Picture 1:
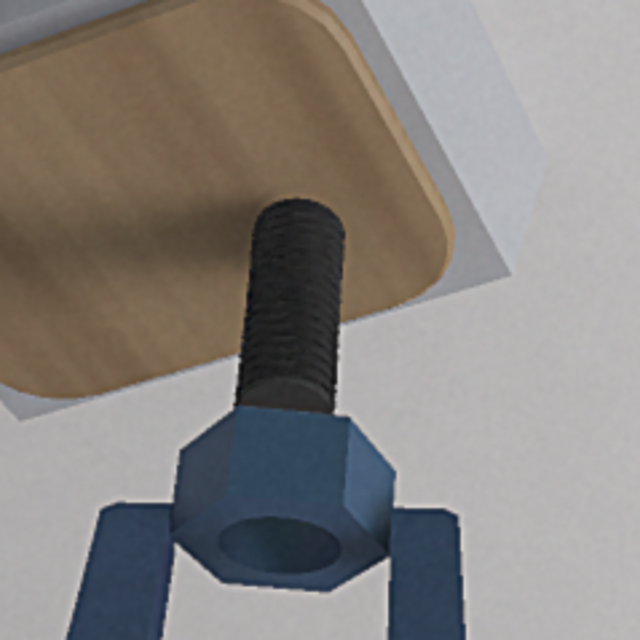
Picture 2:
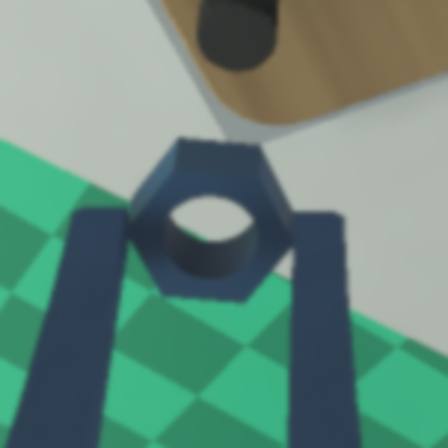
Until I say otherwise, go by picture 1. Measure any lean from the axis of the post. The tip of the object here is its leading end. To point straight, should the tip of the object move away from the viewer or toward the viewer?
away

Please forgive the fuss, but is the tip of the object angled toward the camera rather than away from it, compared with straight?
Yes

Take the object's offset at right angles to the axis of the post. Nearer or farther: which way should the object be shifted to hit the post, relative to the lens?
Farther

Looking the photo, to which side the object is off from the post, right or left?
Right
